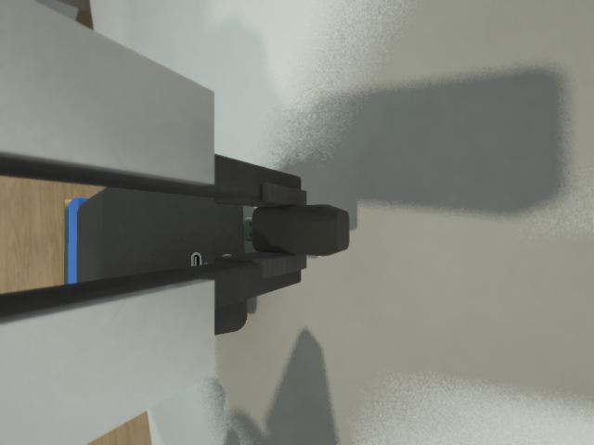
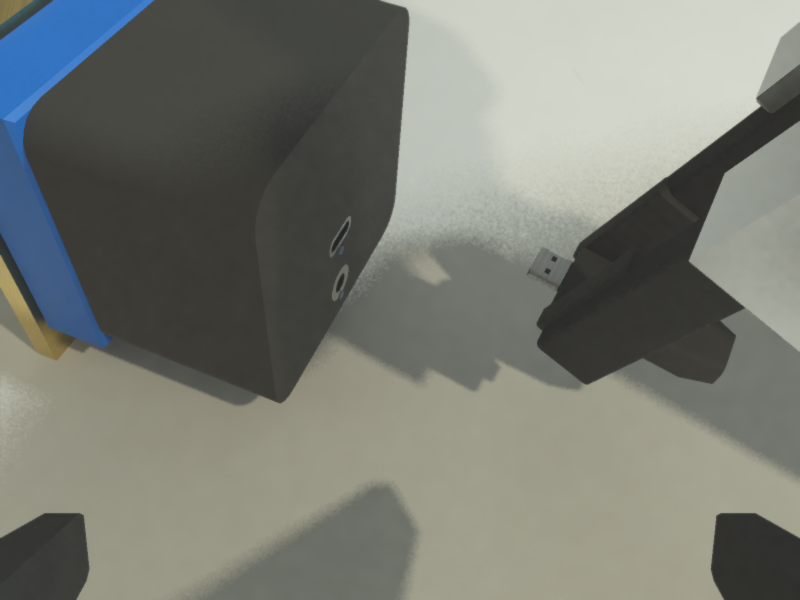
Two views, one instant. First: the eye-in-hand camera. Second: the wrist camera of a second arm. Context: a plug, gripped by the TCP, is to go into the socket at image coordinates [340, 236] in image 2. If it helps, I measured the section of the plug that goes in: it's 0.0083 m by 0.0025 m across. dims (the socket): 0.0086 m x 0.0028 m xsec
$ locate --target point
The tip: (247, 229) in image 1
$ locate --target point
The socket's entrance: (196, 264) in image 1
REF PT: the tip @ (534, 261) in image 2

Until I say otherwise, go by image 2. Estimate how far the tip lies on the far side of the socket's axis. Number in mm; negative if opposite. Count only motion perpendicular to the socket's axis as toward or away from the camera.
7.5
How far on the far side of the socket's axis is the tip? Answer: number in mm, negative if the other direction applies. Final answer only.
7.5
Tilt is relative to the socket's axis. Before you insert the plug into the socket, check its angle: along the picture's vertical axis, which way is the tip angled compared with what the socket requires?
Up
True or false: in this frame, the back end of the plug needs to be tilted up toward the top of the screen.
True
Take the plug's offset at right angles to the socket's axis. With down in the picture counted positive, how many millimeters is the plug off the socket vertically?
-8.0 mm
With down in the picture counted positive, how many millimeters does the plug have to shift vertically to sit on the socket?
8.0 mm
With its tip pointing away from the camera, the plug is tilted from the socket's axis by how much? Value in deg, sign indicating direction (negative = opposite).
0
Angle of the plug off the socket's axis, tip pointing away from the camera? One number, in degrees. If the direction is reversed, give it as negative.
0
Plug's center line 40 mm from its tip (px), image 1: (340, 230)
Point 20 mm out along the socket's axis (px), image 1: (220, 262)
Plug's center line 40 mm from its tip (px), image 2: (718, 356)
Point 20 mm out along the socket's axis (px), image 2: (431, 268)
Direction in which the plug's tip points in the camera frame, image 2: [-0.87, -0.47, 0.16]
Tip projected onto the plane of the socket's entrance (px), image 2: (361, 203)
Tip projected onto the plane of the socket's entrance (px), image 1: (196, 238)
